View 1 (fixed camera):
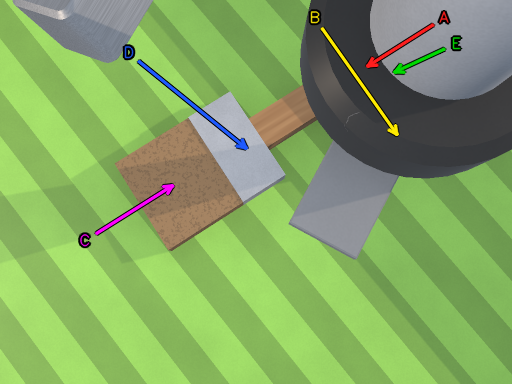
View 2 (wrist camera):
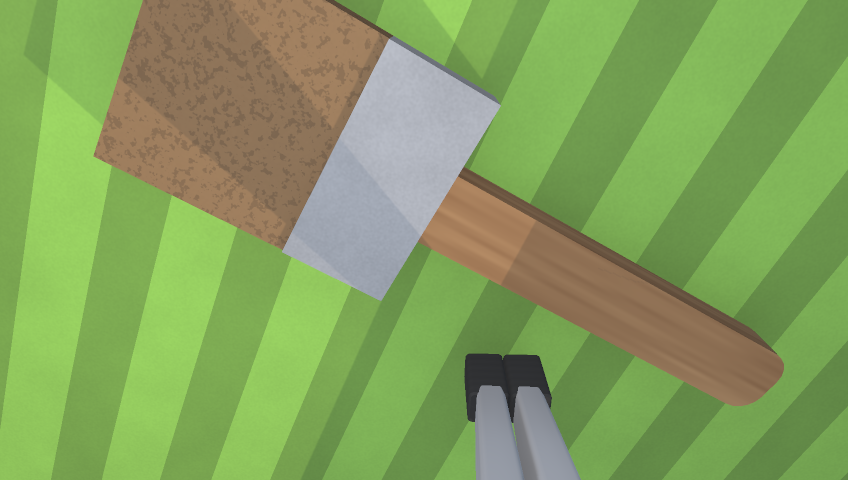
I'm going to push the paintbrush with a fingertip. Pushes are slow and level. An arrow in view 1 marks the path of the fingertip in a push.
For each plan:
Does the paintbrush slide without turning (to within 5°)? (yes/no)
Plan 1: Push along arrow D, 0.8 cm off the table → no
